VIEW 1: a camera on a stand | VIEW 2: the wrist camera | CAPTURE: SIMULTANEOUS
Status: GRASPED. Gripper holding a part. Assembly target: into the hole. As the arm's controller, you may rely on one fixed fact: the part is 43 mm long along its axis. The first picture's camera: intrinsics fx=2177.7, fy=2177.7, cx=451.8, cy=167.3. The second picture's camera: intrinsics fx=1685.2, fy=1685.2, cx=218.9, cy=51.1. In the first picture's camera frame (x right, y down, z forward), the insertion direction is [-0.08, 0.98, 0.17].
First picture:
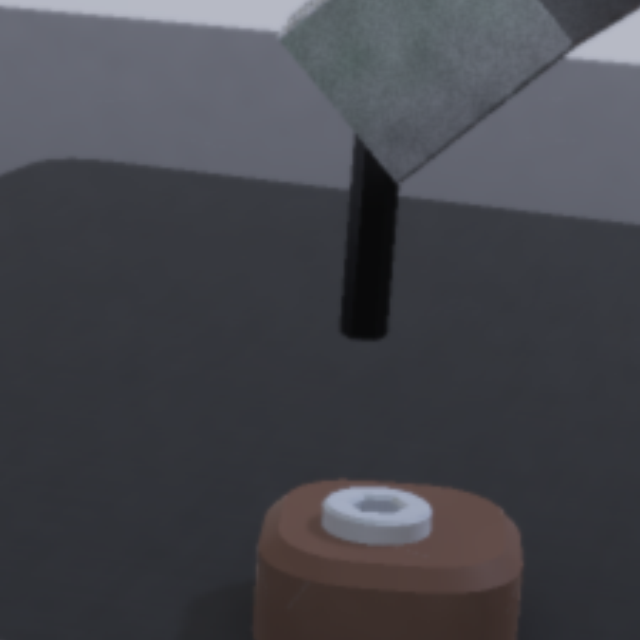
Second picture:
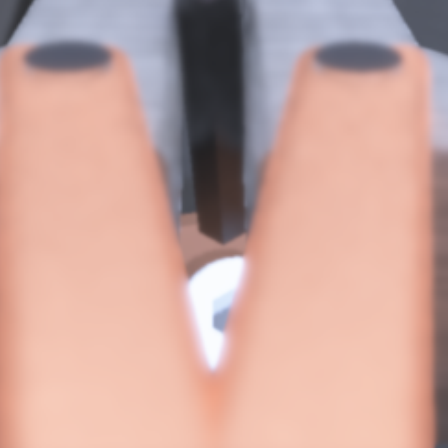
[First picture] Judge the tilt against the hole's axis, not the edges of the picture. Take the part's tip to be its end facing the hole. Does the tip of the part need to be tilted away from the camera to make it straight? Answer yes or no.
no

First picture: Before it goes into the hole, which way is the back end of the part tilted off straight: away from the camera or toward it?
The back end is tilted 2° toward the camera.
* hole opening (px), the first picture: [377, 503]
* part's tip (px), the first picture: [363, 336]
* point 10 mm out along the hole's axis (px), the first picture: [385, 403]
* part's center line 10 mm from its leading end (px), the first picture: [371, 233]
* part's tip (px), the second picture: [223, 219]
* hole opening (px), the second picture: [237, 312]
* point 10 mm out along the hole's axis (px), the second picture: [239, 277]
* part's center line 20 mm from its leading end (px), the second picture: [216, 121]
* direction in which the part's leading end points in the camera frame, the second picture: [0.03, 0.43, 0.90]
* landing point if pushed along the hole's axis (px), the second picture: [222, 284]
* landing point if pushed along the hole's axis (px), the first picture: [350, 505]

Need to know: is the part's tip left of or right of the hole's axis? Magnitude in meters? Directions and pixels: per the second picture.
0.001 m left

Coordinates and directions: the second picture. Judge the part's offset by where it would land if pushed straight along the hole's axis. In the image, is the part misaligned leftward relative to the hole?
Yes
